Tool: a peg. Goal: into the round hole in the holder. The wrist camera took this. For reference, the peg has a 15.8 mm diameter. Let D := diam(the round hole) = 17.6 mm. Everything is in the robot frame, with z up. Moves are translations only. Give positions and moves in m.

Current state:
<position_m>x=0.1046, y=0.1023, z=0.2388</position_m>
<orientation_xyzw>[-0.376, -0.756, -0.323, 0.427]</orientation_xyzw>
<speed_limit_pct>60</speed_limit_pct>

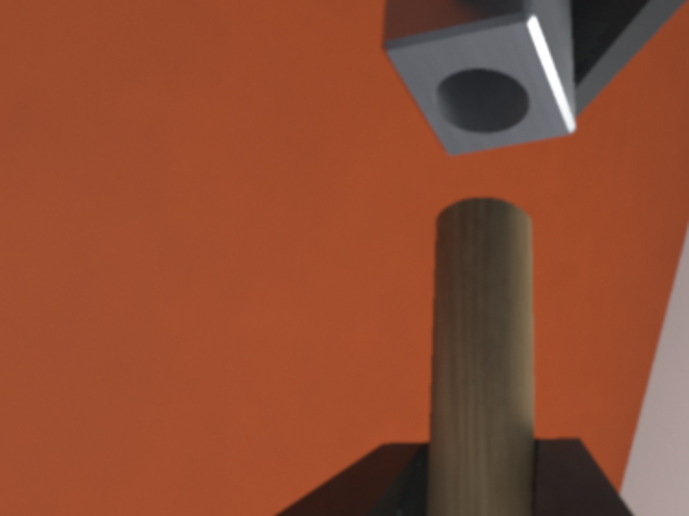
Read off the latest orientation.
[-0.376, -0.756, -0.323, 0.427]
